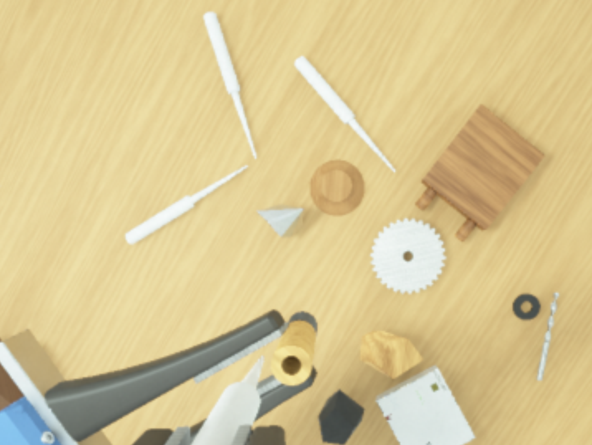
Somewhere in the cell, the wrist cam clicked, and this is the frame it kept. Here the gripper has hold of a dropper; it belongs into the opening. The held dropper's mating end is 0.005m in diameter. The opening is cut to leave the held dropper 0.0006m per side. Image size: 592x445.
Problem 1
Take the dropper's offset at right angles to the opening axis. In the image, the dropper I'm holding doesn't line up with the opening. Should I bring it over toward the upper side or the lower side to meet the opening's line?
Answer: lower

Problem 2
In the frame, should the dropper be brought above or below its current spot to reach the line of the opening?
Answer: Below

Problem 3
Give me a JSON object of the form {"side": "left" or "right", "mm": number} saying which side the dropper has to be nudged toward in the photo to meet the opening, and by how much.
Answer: {"side": "right", "mm": 8.5}

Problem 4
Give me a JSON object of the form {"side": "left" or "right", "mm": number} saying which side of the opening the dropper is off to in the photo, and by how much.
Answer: {"side": "left", "mm": 8.5}
